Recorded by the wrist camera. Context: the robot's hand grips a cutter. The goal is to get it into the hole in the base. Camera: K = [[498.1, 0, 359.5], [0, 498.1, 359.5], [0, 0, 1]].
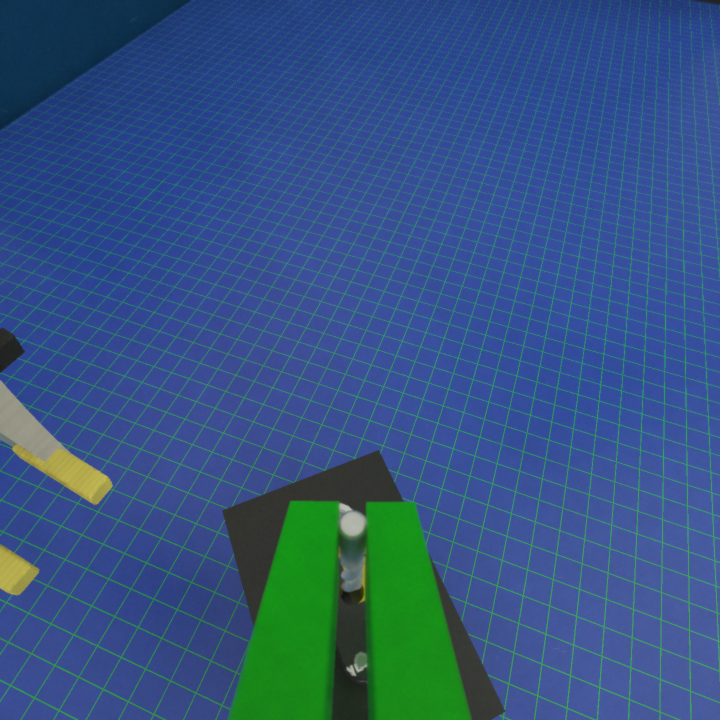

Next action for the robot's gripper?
It's lined up and straight, so guide it straight in.
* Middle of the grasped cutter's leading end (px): (351, 585)
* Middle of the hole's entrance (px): (352, 591)
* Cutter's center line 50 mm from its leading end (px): (352, 537)
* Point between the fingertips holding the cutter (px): (352, 540)
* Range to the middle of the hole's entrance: 17.0 cm
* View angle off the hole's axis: 10°
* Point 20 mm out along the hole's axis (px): (352, 577)
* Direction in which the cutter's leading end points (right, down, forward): [-0.02, 0.57, 0.82]
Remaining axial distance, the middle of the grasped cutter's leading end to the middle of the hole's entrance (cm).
Unclear when looking along the axis: probably 0.8 to 2.6 cm. A look from the side would help.
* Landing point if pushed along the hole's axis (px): (351, 593)
